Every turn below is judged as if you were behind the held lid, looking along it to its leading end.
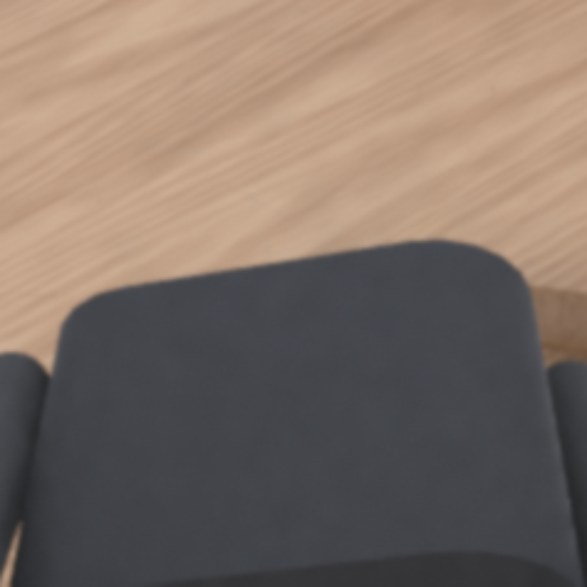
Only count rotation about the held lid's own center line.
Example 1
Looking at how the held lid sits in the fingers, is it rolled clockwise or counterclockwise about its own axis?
Counterclockwise
